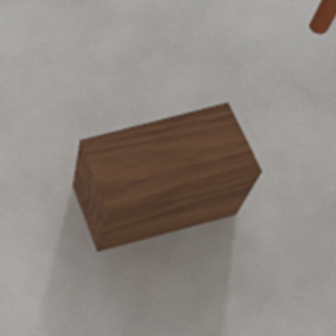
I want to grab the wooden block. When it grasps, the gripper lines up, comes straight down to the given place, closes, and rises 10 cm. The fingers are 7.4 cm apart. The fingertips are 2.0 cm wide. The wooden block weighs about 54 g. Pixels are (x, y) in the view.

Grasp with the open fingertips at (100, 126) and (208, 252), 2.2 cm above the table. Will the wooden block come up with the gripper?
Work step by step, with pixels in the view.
Way in: clear.
The fingers overlap it by 1.7 cm from their tips.
Width at the pads: 4.0 cm
Once gripped, the pads press on it about 10° from head-on.
Weight: about 54 g
Center of mass: (161, 178), 0.7 cm horizontally from the middle of where it's gripped
The pads can hold that.
Answer: Yes.
